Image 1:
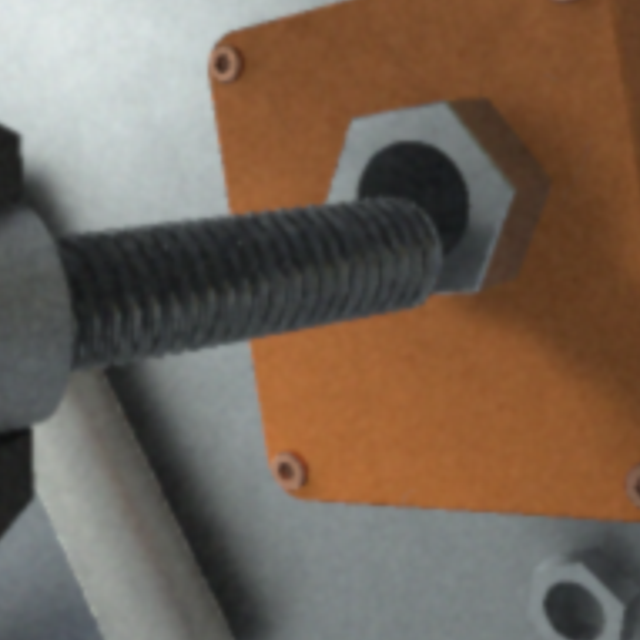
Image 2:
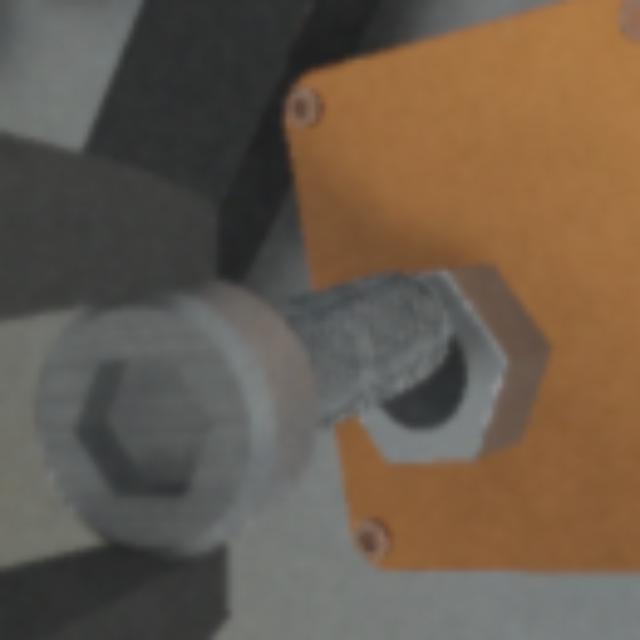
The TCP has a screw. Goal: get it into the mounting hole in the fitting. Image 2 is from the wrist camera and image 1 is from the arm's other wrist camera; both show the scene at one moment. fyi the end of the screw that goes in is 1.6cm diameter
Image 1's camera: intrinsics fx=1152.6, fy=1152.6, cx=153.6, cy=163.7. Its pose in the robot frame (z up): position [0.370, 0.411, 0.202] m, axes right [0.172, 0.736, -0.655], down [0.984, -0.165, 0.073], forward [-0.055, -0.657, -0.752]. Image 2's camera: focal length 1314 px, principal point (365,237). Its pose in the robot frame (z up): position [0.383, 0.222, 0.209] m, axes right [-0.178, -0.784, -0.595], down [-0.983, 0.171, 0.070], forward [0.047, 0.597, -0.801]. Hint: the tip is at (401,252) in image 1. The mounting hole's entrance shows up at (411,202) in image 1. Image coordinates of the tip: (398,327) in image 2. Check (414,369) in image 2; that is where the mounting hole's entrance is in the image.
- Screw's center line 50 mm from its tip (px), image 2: (239,389)
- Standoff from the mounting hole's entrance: 3.4 mm
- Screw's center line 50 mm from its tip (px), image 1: (85,300)
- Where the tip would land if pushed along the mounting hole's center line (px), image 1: (413,248)
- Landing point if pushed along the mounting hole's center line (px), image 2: (412,324)
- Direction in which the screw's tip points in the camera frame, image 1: [0.84, -0.07, 0.54]
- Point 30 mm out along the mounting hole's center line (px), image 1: (289,227)

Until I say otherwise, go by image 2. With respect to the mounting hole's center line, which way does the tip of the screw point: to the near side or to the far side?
Far side

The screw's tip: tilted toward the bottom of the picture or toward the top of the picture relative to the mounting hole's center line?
Up
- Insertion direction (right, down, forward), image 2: [0.60, -0.07, 0.80]
